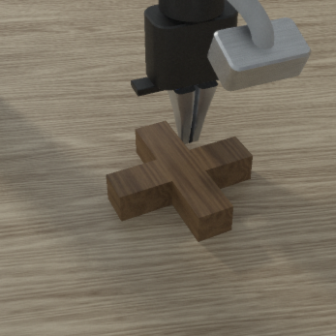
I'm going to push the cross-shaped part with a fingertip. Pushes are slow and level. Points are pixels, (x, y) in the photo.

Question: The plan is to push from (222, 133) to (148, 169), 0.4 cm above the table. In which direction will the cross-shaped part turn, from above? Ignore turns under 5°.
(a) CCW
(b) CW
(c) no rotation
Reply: a

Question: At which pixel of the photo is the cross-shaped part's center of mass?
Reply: (180, 176)

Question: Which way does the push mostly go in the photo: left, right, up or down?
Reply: left
